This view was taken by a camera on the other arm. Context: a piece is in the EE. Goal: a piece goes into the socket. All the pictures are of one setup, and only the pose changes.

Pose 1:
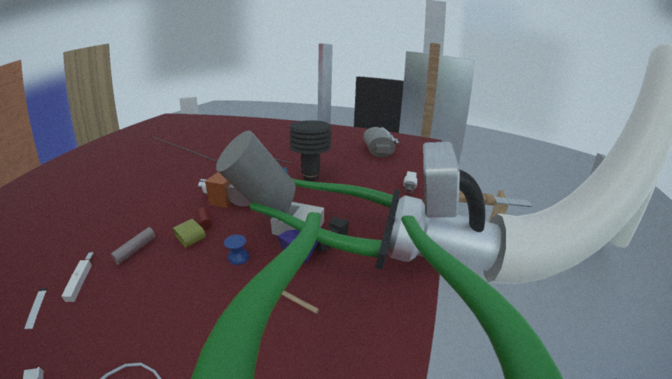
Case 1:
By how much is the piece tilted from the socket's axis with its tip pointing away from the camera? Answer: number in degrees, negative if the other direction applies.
14
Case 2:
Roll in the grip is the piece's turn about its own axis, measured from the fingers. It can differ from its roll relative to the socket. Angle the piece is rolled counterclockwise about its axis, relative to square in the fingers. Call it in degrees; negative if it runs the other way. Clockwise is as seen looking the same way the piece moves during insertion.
-5
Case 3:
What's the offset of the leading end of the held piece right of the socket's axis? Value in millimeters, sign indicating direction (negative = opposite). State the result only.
-2
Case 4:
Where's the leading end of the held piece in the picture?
(286, 205)
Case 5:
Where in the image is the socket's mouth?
(289, 211)
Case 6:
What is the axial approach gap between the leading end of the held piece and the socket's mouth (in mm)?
10

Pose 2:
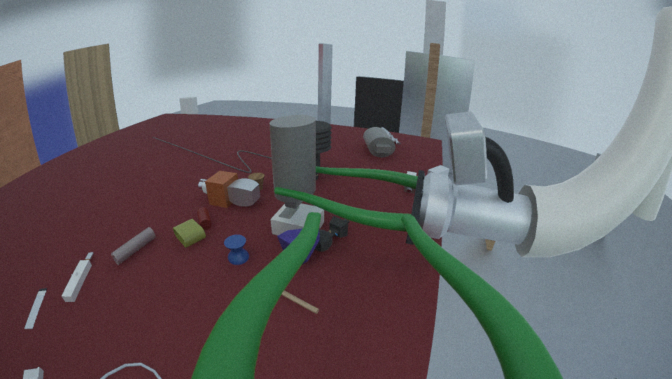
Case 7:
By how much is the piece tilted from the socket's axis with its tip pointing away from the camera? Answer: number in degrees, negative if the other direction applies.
0
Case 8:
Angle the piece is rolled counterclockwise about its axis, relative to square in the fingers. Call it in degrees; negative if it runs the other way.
0
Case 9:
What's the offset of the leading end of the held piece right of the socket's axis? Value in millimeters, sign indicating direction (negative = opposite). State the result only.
7
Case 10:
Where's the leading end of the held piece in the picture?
(295, 202)
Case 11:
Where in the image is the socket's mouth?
(289, 211)
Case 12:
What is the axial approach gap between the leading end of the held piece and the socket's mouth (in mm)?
16
